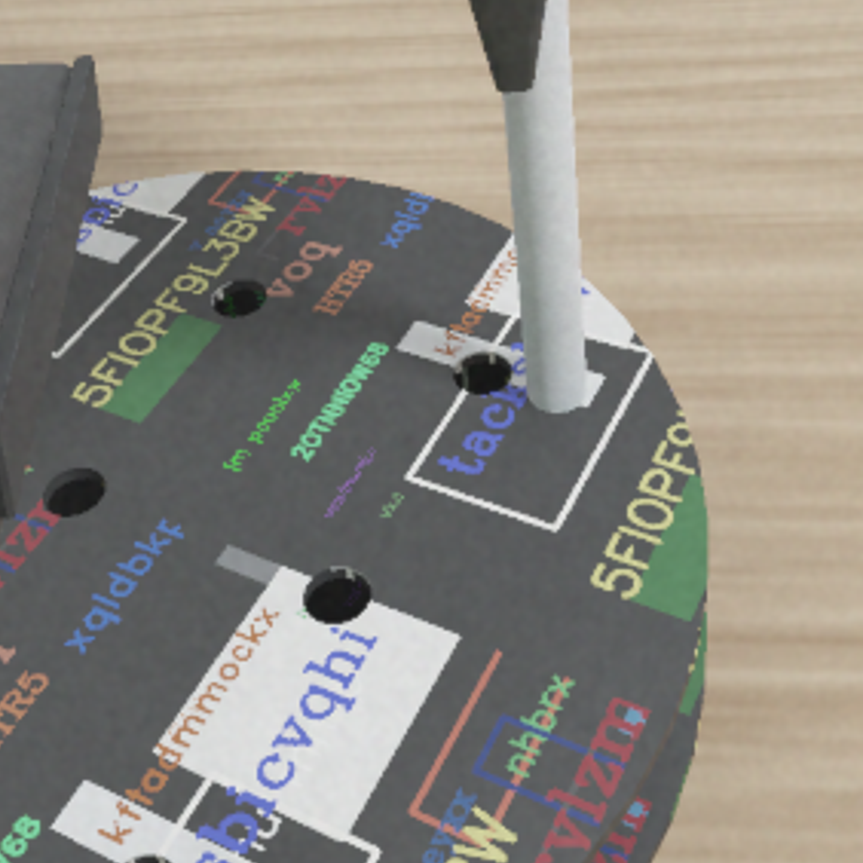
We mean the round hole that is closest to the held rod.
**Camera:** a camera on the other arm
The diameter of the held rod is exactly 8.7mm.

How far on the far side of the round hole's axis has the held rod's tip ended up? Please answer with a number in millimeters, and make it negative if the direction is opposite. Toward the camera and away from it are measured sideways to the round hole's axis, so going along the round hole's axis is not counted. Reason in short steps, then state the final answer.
Tip at (556, 390), round hole at (482, 372)
Gap along the axis ≈ 0.2 mm
Pushed straight in, it lands at (556, 391)
Its miss has a component of 24.2 px toward the camera
Scale that way ≈ 4.87 px/mm
Offset = 24.2 / 4.87 = 5.0 mm
=> -5.0
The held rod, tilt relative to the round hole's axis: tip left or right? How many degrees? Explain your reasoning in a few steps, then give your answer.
Tip at (556, 390)
50 mm back along its center line: (538, 118)
If it were straight, that would be at (539, 115)
The difference has a component of 1.0 px left
At about 7.87 px/mm, that's 1.0 / 7.87 = 0.1 mm
Its rear end leans asin(0.1 / 50) = 0° that way
=> 0°
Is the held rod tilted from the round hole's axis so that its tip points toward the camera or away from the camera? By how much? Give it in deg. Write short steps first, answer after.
If it were straight, the held rod would be seen about 44° from end-on
It's seen about 43° from end-on
Its rear end leans 44 - 43 = 1° toward the camera, so its tip points away from the camera
=> 1° away
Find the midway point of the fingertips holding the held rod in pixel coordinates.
(511, 51)
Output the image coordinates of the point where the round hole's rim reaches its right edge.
(513, 370)
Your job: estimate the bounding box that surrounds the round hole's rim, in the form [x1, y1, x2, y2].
[452, 350, 513, 394]
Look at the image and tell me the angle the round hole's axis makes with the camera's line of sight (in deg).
45
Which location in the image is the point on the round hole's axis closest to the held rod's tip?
(482, 371)
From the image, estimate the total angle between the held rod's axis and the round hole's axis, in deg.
1
